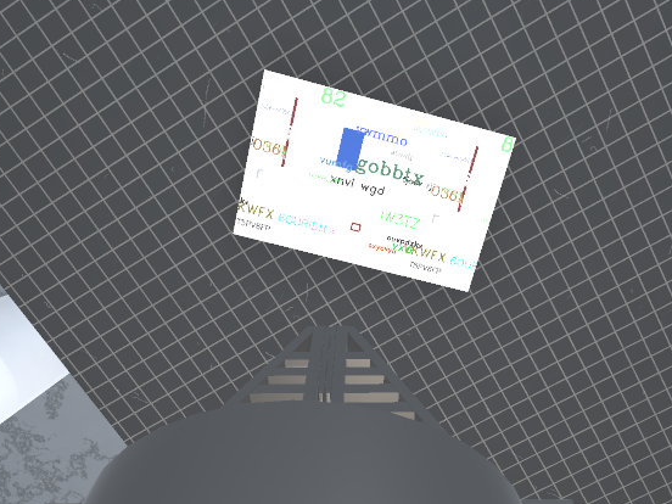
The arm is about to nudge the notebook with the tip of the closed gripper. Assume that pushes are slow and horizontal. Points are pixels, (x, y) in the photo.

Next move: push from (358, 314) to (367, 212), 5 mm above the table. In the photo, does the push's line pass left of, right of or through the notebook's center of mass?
Through it

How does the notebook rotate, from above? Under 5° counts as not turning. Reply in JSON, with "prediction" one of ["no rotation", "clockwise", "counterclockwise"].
{"prediction": "no rotation"}
